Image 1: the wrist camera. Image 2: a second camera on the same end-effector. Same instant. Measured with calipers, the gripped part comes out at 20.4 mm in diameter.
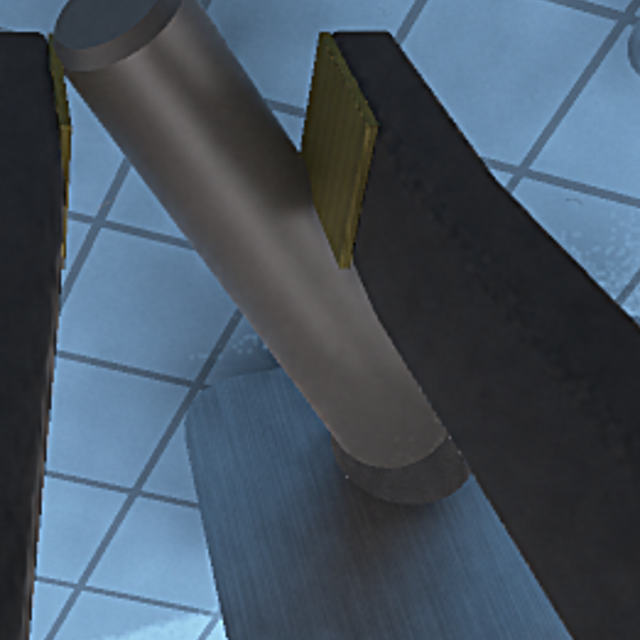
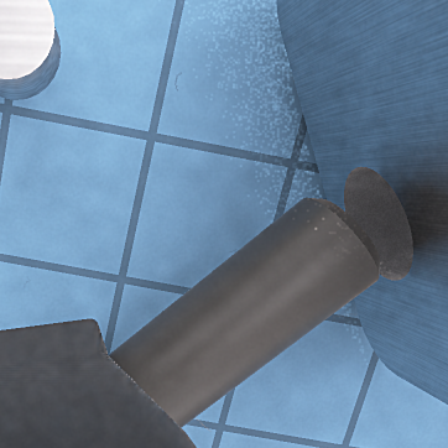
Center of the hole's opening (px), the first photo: (401, 441)
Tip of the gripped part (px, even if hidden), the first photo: (396, 414)
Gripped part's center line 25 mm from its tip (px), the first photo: (328, 318)
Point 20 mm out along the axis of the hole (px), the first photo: (390, 355)
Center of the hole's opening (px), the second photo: (375, 224)
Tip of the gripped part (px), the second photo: (347, 233)
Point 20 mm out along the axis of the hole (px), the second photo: (270, 265)
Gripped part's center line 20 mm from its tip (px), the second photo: (258, 301)
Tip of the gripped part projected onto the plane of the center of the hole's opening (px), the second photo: (371, 223)
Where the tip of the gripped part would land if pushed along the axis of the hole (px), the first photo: (398, 433)
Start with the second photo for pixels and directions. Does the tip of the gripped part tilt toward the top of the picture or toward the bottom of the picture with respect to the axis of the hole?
Up
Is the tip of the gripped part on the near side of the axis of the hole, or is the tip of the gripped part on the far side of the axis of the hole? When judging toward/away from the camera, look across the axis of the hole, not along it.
Far side
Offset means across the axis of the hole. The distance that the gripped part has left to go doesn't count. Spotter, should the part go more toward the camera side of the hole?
Yes
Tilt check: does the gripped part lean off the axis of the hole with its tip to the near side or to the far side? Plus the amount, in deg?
5.5° to the near side
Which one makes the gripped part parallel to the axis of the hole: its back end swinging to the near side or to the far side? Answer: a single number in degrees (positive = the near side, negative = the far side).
+5.5
